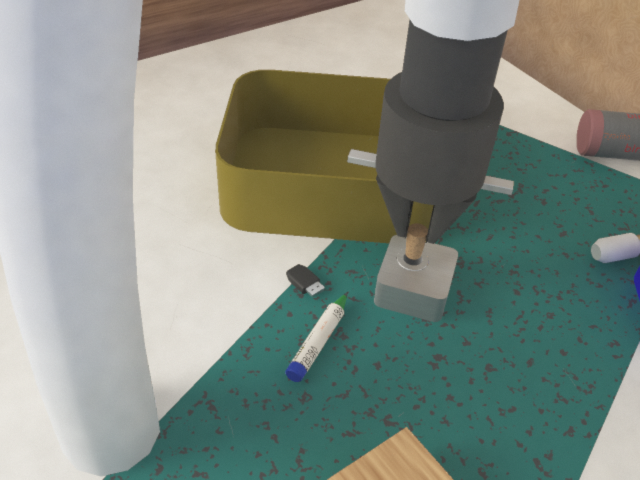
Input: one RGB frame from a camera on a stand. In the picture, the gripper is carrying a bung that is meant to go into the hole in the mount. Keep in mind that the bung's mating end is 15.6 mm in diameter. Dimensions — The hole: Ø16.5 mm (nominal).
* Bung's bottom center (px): (413, 253)
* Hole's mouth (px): (412, 258)
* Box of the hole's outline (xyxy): [403, 251, 422, 265]
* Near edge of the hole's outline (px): (411, 265)
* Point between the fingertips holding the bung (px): (417, 233)
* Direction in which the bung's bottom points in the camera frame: [-0.04, 0.71, 0.70]
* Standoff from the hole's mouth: 10 mm
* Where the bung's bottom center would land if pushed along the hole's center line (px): (411, 262)
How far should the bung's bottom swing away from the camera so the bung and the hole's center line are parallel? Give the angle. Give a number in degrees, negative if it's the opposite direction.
0
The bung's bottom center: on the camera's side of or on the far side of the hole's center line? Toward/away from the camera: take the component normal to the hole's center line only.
Camera's side
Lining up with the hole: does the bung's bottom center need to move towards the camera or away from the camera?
Away
